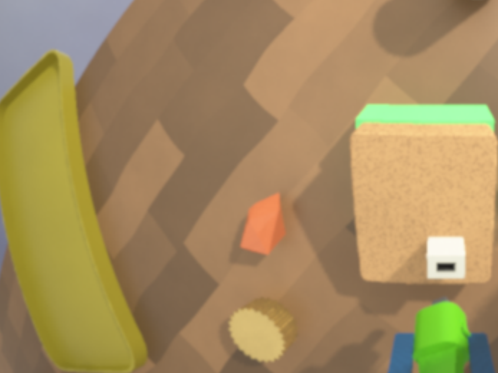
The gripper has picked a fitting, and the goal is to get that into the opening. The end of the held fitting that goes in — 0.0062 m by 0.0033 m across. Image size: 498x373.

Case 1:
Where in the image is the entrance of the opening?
(446, 267)
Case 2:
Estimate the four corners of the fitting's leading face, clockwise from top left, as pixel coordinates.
(431, 301), (445, 296), (449, 301), (436, 306)
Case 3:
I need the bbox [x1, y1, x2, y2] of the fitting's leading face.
[431, 296, 449, 306]
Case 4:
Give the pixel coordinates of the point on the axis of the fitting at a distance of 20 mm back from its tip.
(440, 334)
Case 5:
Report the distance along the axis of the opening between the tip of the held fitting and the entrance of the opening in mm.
2.3 mm
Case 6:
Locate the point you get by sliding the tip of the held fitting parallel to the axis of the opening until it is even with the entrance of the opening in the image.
(440, 297)
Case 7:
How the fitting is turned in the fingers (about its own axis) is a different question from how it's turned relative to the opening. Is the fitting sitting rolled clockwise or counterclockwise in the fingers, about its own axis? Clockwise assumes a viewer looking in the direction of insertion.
counterclockwise
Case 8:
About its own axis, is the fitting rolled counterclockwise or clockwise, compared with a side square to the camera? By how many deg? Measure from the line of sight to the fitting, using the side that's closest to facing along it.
Can't tell exactly from this view: somewhere between 12 deg counterclockwise and 39 deg counterclockwise. A closer look or another angle would help.
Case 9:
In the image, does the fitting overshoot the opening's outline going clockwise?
No.
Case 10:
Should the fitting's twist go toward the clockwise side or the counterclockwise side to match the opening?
clockwise
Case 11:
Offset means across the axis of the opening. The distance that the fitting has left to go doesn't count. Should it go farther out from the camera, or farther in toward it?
Farther in toward the camera, 16.5 mm.
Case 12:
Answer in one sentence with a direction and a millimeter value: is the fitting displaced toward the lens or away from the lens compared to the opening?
It is displaced 16.5 mm away from the lens.
